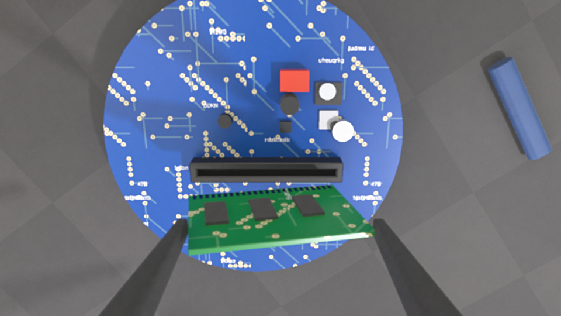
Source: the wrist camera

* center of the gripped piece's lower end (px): (262,191)
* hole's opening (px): (266,173)
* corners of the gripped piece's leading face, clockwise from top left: (190,195), (330,184), (330,188), (190,199)
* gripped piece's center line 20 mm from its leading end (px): (273,215)
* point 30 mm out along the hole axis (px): (263,208)
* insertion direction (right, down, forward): [0.00, -0.31, 0.95]
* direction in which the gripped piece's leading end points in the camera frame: [-0.20, -0.28, 0.94]
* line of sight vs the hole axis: 20°
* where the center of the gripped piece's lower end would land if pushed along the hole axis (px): (263,181)
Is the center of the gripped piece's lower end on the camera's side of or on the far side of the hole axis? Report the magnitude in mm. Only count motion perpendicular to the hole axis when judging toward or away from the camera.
3.2 mm to the far side
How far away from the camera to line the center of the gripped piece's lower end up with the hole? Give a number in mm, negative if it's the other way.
-3.2
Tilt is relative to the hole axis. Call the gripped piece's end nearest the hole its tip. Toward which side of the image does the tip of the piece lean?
Left
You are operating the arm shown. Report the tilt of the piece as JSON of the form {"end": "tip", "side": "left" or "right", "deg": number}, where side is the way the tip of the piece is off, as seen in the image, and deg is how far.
{"end": "tip", "side": "left", "deg": 12}
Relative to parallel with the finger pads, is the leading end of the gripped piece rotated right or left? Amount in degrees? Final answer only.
12° left
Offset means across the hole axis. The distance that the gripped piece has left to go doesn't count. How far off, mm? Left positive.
0.6 mm
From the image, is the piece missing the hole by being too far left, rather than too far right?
Yes
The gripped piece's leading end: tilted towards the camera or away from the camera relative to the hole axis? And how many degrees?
3° away
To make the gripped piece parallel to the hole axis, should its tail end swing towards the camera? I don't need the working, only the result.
no
